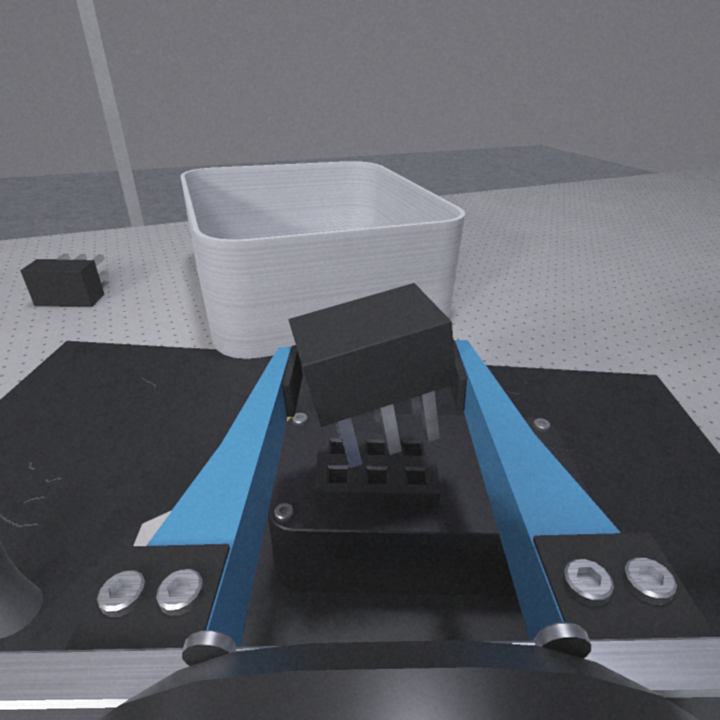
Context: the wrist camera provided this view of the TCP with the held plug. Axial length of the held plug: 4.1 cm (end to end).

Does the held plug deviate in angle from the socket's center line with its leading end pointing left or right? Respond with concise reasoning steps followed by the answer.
Leading end at (387, 435)
30 mm back along its center line: (371, 355)
If it were straight, that would be at (394, 353)
The difference has a component of 22.4 px left
At about 3.72 px/mm, that's 22.4 / 3.72 = 6.0 mm
Its upper end leans asin(6.0 / 30) = 12° that way, so its leading end points right
Final answer: Right

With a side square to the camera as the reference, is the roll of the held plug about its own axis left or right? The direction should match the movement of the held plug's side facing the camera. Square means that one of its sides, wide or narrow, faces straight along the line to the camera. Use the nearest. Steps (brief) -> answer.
Across its leading end, its midline runs from (344, 450) to (429, 422)
Square to the camera, that would run from (342, 444) to (432, 427)
So it's rolled about 10° right
Final answer: Right

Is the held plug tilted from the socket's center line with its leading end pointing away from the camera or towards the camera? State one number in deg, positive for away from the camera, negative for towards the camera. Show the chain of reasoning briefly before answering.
Leading end at (387, 435)
30 mm back along its center line: (371, 355)
If it were straight, that would be at (394, 353)
The difference has a component of 1.7 px towards the camera
At about 2.02 px/mm, that's 1.7 / 2.02 = 0.8 mm
Its upper end leans asin(0.8 / 30) = 2° that way, so its leading end points away from the camera
Final answer: 2

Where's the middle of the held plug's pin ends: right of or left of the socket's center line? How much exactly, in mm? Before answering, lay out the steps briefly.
Leading end at (387, 435), socket at (376, 460)
Gap along the axis ≈ 10.3 mm
Pushed straight in, it lands at (385, 459)
Its miss has a component of 8.6 px right
Scale that way ≈ 3.17 px/mm
Offset = 8.6 / 3.17 = 2.7 mm
Final answer: Right, 2.7 mm

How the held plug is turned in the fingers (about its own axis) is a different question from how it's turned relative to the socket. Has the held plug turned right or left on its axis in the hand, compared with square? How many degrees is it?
Right, 15°

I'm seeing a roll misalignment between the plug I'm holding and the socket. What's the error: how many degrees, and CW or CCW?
16° CCW

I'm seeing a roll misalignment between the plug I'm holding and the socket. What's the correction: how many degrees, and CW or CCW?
16° CW
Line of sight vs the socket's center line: 44°
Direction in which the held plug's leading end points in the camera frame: [0.18, 0.81, 0.55]
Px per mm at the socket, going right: 3.2
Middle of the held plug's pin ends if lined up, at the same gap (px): (378, 436)
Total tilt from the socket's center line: 12°
